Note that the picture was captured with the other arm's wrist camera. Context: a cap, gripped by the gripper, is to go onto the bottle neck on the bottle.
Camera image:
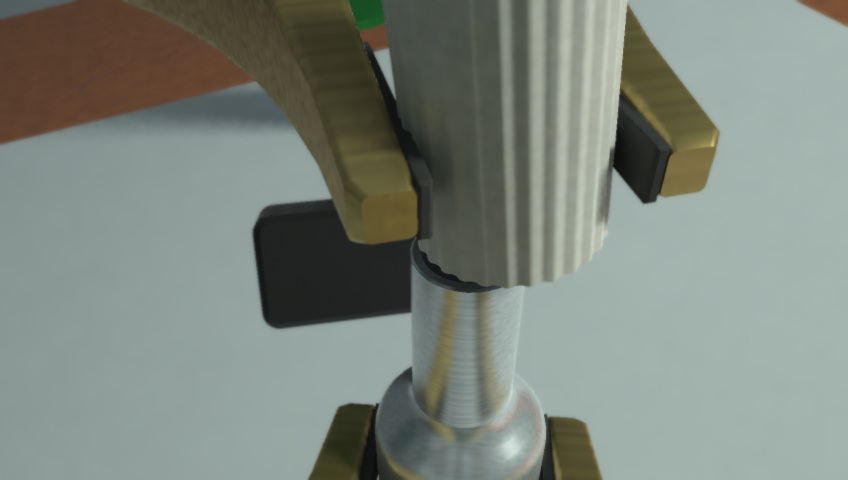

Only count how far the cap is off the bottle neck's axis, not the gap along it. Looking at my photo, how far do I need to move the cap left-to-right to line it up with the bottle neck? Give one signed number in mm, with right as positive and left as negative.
-3.3 mm
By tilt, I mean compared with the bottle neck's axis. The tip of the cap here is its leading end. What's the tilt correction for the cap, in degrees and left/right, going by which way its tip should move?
5° left
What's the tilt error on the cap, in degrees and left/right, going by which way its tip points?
5° right
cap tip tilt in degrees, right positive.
5
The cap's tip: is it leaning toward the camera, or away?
away
